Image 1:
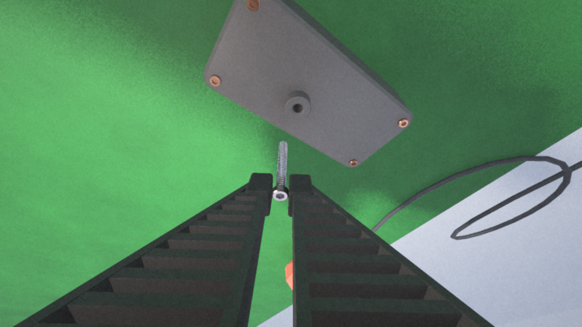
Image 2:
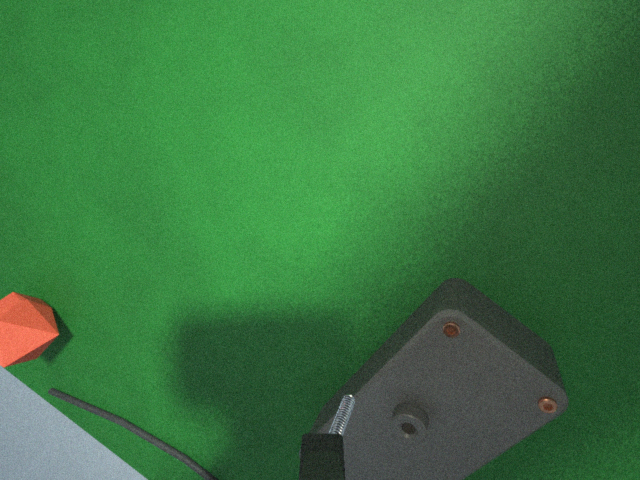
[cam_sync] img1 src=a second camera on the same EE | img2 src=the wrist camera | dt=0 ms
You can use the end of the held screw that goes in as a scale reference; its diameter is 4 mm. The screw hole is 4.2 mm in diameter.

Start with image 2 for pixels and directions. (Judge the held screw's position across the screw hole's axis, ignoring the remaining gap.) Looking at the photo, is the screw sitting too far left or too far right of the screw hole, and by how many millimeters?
Too far left, 19.4 mm

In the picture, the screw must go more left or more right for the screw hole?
More right

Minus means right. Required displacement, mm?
-19.4 mm

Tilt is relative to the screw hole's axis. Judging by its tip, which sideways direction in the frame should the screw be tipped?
Right

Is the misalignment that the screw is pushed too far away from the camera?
No

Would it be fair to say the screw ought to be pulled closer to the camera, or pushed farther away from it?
pushed

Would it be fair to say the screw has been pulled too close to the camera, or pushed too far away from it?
pulled
